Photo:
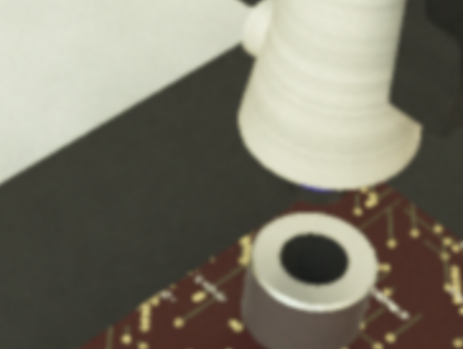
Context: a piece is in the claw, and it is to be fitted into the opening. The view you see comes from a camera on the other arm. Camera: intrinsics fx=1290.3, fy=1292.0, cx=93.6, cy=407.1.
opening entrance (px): [314, 258]
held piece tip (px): [317, 182]
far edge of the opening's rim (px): [320, 233]
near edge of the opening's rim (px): [308, 284]
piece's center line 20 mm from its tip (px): [339, 71]
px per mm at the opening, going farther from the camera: 5.1
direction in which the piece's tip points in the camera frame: [0.00, 0.56, 0.83]
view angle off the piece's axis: 45.0°
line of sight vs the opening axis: 42.4°
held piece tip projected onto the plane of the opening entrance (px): [304, 237]
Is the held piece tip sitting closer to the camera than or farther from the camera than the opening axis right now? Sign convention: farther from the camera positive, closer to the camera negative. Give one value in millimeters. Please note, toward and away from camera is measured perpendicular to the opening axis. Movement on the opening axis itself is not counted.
3.8
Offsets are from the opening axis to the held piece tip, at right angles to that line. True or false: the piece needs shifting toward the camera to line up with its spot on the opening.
True
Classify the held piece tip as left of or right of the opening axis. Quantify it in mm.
2.0 mm left
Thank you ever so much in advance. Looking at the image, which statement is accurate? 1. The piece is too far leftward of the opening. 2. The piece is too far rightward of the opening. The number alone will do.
1
